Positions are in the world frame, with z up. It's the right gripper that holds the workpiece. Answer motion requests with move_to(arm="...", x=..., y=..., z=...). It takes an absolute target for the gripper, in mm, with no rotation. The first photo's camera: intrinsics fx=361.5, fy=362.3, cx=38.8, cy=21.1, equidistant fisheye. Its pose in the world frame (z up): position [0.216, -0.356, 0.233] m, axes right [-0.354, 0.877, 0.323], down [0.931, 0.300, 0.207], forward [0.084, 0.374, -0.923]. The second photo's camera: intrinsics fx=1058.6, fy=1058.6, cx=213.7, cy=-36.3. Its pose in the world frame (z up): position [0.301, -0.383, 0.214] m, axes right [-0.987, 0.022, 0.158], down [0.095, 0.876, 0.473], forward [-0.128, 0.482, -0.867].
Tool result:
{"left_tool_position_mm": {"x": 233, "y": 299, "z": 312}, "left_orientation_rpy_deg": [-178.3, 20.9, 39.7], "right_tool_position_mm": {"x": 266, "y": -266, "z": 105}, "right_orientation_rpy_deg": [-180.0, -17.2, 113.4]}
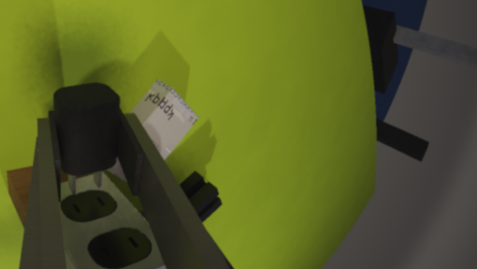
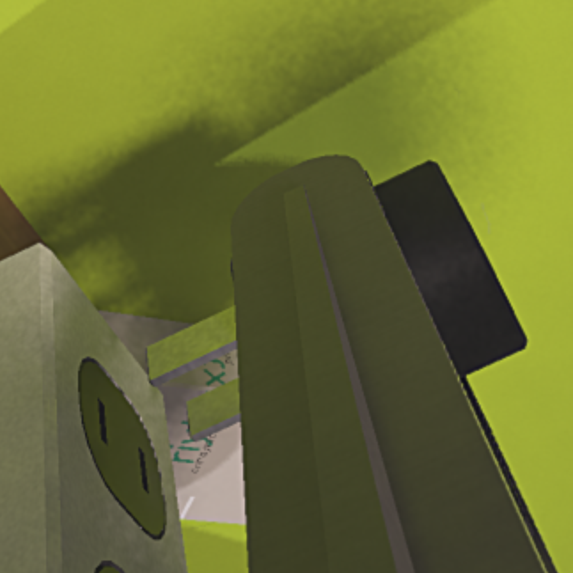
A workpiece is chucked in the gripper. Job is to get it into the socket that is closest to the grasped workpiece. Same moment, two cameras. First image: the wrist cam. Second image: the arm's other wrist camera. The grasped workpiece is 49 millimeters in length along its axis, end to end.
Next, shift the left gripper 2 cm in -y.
move_to(arm="left", x=233, y=279, z=312)
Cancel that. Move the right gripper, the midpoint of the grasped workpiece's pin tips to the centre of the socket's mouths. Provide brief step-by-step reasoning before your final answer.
Now at {"x": 266, "y": -266, "z": 105}
Move by {"x": 7, "y": 4, "z": 4}
x: 266 + 7 = 273
y: -266 + 4 = -262
z: 105 + 4 = 109
Final answer: move_to(arm="right", x=273, y=-262, z=109)
